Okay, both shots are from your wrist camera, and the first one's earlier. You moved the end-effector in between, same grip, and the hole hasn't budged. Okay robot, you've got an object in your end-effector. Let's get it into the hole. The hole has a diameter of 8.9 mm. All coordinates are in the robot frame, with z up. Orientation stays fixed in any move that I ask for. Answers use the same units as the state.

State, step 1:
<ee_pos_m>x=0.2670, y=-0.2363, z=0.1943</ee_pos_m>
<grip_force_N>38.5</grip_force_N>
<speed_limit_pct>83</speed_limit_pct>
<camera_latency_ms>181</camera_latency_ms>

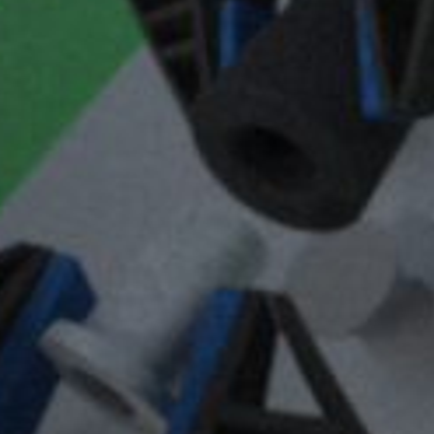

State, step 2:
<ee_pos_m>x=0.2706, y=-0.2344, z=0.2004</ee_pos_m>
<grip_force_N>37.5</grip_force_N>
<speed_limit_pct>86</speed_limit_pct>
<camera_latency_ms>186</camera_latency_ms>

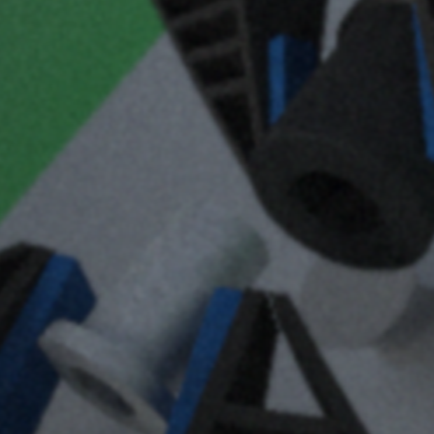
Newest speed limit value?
86%
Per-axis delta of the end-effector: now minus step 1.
x=0.0036, y=0.0019, z=0.0061
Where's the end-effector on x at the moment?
0.2706 m
